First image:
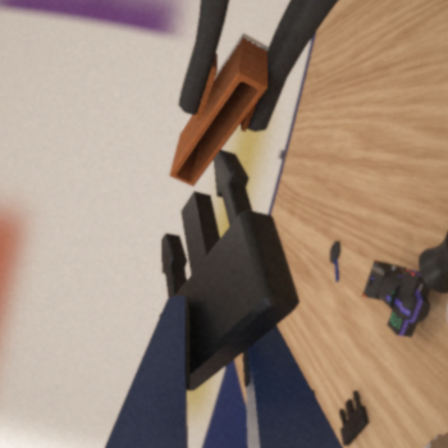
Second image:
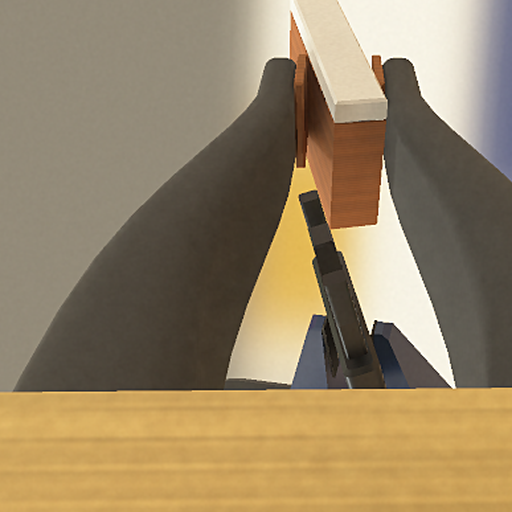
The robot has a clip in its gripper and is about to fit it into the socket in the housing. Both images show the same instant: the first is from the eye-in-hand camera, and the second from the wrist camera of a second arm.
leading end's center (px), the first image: x=195, y=201
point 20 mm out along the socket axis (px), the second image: x=325, y=244
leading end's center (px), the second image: x=320, y=234
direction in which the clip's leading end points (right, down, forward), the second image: [-0.21, -0.81, -0.55]

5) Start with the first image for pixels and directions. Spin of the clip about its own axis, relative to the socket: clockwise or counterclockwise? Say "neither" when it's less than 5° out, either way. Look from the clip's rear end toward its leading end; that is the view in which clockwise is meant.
neither

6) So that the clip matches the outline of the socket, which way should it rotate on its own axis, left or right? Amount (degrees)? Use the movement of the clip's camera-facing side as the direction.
0°

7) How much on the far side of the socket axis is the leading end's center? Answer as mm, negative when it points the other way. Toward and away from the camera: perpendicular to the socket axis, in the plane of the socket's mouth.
+3.6
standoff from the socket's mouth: 20.6 mm

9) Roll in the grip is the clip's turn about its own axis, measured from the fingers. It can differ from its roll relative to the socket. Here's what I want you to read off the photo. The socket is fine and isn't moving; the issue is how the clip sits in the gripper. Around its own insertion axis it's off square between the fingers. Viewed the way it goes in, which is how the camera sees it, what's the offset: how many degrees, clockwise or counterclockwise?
26 degrees clockwise

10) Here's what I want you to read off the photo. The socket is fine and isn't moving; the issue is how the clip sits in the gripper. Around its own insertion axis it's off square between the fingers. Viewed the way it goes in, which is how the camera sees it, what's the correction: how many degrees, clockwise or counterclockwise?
26 degrees counterclockwise
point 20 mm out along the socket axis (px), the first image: x=204, y=190
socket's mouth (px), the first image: x=213, y=136
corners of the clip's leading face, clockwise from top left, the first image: x=220, y=149, x=237, y=154, x=175, y=243, x=160, y=241
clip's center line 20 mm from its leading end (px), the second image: x=342, y=307
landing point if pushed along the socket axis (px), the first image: x=205, y=145
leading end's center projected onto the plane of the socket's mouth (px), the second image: x=323, y=148
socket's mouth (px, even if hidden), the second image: x=329, y=159

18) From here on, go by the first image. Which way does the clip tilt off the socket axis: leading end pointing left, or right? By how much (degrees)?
15° left

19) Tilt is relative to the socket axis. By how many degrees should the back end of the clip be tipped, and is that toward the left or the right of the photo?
15°, toward the left.
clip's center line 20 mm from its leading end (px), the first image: x=208, y=273
